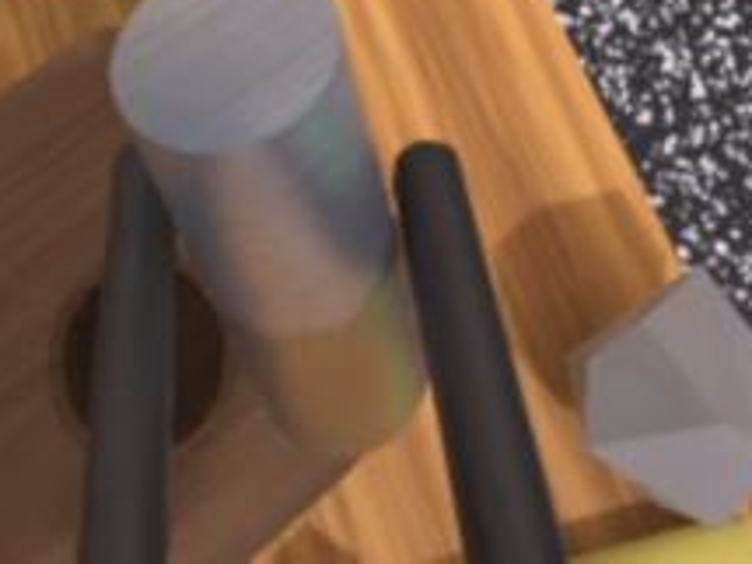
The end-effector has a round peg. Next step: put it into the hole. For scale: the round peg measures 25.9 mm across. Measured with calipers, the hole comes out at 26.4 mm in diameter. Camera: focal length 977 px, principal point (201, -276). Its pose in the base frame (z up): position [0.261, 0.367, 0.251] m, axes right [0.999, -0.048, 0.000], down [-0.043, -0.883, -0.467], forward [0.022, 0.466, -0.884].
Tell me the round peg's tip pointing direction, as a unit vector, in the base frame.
[0.24, -0.50, -0.83]

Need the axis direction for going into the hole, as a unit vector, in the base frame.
[0.00, 0.00, -1.00]

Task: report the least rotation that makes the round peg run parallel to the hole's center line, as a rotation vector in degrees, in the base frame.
[31, 14, 0]

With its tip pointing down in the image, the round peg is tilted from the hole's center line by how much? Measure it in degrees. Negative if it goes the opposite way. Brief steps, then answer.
Tip at (339, 352)
50 mm back along its center line: (260, 141)
If it were straight, that would be at (403, 403)
The difference has a component of 258.9 px up in the image
At about 10.53 px/mm, that's 258.9 / 10.53 = 24.6 mm
Its rear end leans asin(24.6 / 50) = 29° that way, so its tip points down in the image
Answer: 29

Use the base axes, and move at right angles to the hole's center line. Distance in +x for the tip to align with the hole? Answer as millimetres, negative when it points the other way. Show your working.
Move right ≈ -29.2 mm, along [1.00, -0.05, 0.00]
Move down in the image ≈ 2.1 mm, along [-0.05, -1.00, 0.00]
x: -29.2 × 1.0 + 2.1 × -0.05 = -29.3 mm
Answer: -29.3

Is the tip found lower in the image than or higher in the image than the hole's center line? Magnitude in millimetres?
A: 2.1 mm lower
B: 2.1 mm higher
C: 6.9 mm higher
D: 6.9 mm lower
B

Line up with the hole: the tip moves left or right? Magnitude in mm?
29.2 mm left

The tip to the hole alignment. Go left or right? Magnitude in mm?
29.2 mm left

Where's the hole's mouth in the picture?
(143, 356)

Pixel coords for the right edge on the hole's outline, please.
(225, 356)

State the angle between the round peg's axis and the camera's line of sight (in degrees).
27

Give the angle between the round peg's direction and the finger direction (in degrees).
86

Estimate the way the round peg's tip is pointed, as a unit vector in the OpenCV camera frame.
[0.26, 0.82, 0.51]

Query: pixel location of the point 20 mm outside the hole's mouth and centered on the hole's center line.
(135, 371)

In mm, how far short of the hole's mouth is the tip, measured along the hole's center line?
Unclear when looking along the axis: probably 3 to 23 mm. A side view would settle it.

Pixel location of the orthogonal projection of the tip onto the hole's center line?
(136, 369)

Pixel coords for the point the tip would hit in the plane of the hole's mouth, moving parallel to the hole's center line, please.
(326, 341)
